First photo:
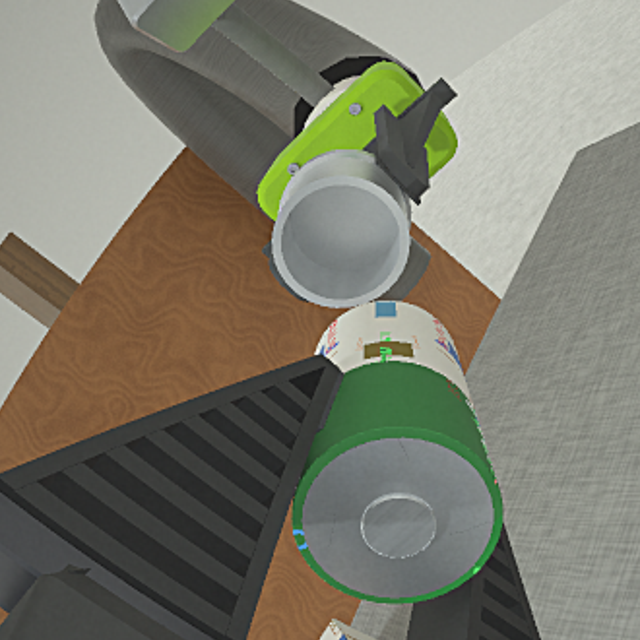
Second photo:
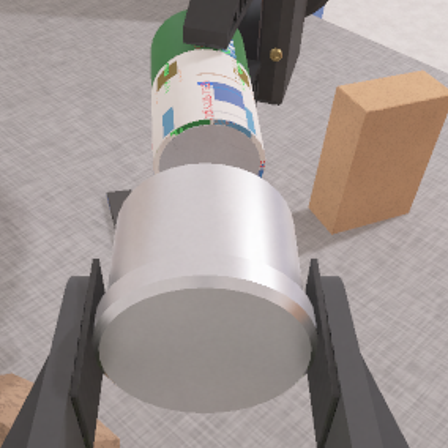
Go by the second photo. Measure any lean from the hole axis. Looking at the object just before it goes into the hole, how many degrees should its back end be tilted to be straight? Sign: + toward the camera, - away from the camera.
-3.2°
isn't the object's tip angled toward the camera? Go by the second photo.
no
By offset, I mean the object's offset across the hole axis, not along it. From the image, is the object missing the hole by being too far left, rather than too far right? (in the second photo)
No
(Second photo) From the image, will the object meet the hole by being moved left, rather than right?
Yes
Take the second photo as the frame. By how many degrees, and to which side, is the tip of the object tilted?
3.8° to the right
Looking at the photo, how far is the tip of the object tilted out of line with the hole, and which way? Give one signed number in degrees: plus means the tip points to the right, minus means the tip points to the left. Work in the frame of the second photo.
3.8°
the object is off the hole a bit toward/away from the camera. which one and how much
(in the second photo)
away, 18.5 mm
